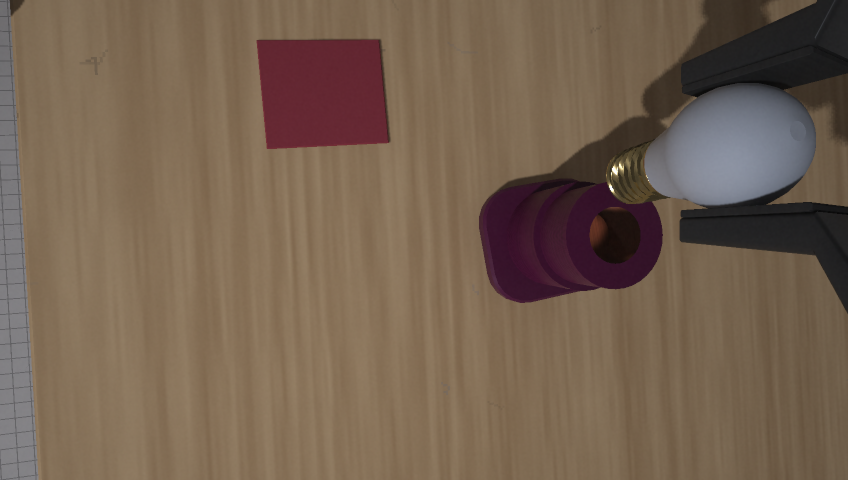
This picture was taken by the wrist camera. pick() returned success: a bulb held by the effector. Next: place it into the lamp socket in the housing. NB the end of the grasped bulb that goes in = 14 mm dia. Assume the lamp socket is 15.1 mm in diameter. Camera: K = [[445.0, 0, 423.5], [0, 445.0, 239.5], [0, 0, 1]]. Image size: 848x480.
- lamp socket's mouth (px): (615, 235)
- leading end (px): (628, 177)
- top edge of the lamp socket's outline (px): (612, 207)
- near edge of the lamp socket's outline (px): (589, 238)
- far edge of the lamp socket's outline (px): (640, 231)
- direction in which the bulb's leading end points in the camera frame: [-0.23, 0.05, 0.97]
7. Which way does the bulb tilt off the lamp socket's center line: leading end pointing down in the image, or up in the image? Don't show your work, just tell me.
down
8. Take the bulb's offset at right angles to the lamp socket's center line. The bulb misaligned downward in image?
No
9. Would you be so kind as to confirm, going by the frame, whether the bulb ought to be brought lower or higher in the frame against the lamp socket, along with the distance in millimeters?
Lower, 14.3 mm
